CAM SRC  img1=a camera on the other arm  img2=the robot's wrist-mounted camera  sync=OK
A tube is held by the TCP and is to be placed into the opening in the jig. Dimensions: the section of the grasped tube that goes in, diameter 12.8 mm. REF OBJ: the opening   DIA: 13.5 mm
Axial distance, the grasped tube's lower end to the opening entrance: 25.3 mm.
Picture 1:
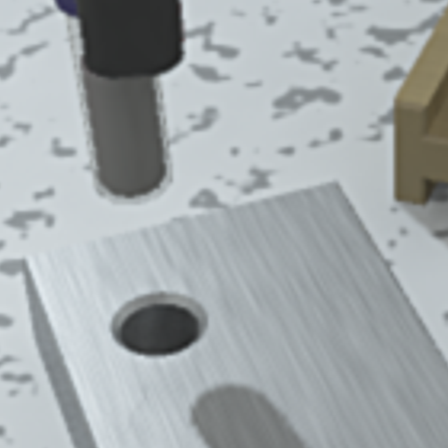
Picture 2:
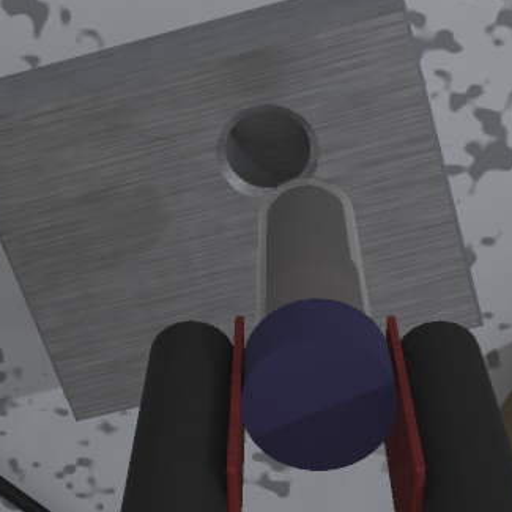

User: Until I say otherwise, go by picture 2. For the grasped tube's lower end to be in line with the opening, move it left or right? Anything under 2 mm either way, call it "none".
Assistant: Left

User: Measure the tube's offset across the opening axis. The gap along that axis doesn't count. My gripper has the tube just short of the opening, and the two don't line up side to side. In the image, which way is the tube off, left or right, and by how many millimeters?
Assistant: Right, 5 mm

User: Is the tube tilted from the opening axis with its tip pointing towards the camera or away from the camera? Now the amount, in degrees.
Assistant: Away, 1 degree

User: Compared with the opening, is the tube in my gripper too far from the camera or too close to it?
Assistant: It's too close to the camera.

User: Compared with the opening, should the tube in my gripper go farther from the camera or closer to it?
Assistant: It should go farther from the camera.
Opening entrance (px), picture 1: (159, 323)
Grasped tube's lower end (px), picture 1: (134, 182)
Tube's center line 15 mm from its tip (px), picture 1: (122, 104)
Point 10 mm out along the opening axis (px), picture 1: (153, 277)
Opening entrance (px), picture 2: (267, 153)
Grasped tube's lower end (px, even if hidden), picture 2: (306, 216)
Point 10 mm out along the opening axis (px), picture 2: (267, 180)
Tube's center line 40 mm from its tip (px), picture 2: (318, 393)
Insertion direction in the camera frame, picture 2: [0.00, -0.36, 0.93]
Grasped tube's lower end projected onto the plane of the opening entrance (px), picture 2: (301, 142)
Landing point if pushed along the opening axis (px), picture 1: (148, 303)
